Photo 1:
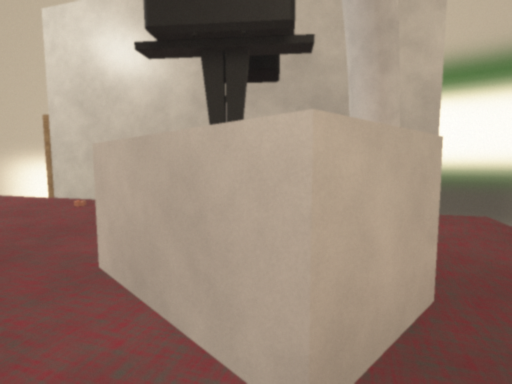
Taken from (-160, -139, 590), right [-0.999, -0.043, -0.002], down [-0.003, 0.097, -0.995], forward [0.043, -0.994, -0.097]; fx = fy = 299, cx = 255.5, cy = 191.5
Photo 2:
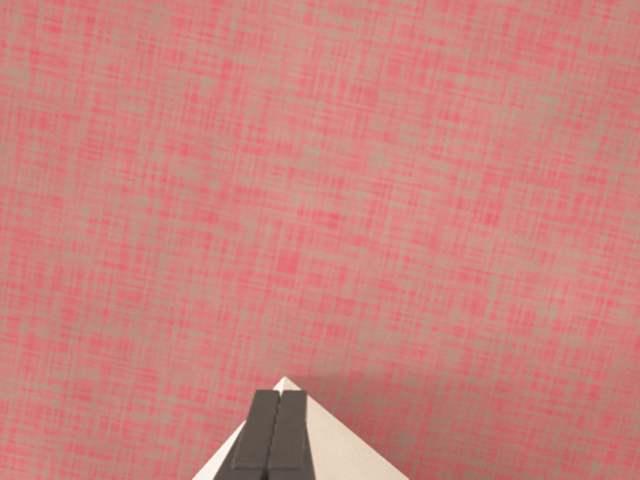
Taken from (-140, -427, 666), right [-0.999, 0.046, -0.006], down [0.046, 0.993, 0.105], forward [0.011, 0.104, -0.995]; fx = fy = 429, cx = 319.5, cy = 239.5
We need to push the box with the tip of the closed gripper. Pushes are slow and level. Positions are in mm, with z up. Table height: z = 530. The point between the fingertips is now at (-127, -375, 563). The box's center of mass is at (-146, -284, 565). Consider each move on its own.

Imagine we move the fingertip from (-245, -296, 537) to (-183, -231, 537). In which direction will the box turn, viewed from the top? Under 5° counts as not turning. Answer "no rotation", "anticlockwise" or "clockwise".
clockwise

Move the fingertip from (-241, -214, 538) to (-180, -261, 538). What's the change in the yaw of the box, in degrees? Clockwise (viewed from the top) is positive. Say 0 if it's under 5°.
0

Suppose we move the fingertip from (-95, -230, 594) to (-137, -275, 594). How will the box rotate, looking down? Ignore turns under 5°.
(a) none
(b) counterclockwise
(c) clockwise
a

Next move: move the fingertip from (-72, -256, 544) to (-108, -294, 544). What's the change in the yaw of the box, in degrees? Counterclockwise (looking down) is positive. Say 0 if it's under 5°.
-16

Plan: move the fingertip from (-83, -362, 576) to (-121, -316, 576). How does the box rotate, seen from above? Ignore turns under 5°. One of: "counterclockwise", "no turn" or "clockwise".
no turn

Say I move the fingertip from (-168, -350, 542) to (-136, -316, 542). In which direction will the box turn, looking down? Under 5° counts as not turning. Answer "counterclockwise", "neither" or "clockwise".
counterclockwise

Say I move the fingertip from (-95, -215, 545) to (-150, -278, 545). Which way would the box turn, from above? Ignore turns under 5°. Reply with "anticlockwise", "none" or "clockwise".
anticlockwise

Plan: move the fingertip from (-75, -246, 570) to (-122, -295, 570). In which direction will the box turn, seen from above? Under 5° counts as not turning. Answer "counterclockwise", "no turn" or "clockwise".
clockwise

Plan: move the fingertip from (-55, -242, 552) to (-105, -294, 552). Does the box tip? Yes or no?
No

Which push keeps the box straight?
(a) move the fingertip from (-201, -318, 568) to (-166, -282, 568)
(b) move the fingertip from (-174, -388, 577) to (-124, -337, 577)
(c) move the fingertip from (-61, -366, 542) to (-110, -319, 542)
(c)
